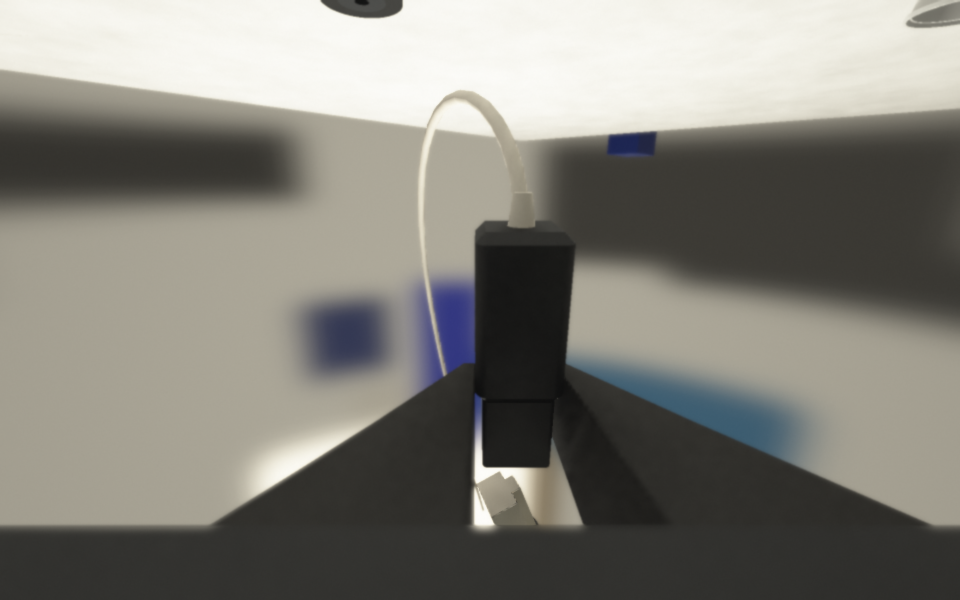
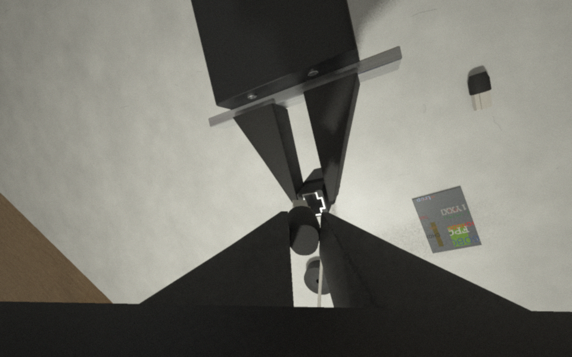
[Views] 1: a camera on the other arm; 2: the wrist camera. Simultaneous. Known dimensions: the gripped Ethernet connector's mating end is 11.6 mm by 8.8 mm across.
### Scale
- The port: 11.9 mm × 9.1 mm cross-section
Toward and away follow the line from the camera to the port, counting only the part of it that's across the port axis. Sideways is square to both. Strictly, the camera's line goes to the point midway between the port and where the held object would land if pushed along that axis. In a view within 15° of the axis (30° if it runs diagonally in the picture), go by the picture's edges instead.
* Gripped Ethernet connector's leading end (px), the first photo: (495, 492)
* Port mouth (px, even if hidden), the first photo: (513, 443)
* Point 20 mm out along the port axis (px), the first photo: (510, 510)
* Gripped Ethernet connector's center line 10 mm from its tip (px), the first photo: (509, 523)
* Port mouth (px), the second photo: (312, 204)
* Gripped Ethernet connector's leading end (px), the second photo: (298, 210)
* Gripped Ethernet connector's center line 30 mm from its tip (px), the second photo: (304, 237)
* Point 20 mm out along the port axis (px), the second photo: (303, 221)
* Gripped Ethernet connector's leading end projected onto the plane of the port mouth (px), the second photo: (304, 201)
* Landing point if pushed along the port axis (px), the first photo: (496, 450)

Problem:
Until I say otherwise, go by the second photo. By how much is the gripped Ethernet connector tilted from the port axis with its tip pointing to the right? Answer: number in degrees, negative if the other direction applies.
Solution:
-14

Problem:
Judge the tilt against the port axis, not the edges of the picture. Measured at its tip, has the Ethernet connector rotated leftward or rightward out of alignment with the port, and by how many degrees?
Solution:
Leftward, 14°

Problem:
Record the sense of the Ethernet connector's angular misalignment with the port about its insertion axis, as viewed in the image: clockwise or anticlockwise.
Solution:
clockwise

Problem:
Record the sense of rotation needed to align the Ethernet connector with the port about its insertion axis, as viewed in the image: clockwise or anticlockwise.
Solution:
anticlockwise

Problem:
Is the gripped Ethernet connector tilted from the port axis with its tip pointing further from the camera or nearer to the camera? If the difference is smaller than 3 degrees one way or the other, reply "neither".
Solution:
Further

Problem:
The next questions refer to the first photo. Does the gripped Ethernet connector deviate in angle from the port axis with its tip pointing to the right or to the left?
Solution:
Left

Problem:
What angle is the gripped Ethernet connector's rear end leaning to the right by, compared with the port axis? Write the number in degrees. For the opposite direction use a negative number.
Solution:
20
